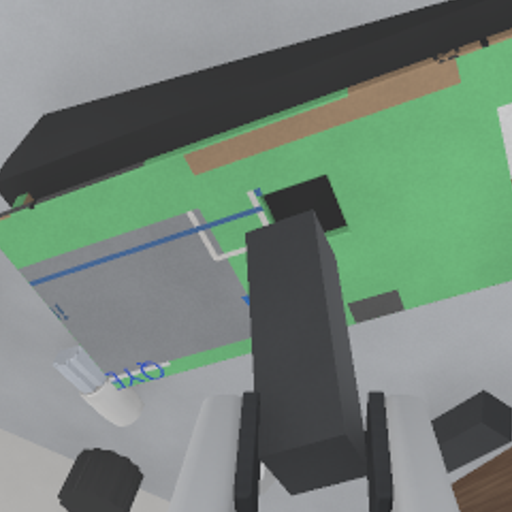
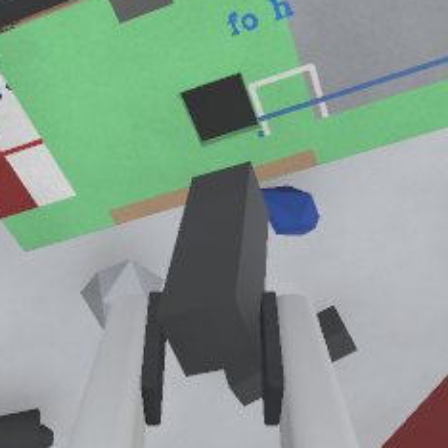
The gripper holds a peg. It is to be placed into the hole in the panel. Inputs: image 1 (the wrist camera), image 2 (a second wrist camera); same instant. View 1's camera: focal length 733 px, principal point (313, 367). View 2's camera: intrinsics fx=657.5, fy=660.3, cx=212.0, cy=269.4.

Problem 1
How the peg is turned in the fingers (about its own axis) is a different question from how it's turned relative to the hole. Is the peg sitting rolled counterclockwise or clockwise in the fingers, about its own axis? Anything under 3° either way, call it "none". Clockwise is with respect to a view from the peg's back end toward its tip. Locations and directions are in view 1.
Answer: counterclockwise
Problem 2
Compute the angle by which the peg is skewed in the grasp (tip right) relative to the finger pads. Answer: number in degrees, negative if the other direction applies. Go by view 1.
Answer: -6
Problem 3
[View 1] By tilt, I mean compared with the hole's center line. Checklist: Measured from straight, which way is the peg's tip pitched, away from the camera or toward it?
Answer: The tip is pitched 7° toward the camera.
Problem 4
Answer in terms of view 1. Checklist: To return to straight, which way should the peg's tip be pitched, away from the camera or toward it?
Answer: The tip should be pitched 7° away from the camera.
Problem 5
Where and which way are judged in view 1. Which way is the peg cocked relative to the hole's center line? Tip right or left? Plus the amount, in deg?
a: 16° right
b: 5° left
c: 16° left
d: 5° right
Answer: b
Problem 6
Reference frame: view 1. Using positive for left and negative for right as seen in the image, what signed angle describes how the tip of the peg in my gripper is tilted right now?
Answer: 5°
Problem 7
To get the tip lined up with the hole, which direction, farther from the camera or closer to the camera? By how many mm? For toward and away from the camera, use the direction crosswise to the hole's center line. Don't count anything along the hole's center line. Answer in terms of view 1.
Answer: 7.8 mm farther
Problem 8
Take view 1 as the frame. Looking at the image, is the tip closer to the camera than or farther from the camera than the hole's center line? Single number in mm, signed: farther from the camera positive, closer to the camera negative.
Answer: -7.8
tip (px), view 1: (291, 245)
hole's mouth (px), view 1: (305, 215)
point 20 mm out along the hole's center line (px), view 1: (305, 274)
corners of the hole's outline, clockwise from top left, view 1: (259, 197), (326, 175), (349, 232), (286, 251)
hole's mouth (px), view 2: (219, 112)
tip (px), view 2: (231, 195)
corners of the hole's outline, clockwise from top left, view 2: (178, 94), (239, 73), (260, 129), (201, 147)
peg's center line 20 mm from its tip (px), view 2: (223, 246)
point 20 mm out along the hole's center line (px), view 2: (219, 160)
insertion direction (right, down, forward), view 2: [0.01, -0.67, 0.74]
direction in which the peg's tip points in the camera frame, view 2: [0.10, -0.58, 0.81]
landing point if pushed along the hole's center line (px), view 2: (230, 141)
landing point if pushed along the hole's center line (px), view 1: (292, 182)
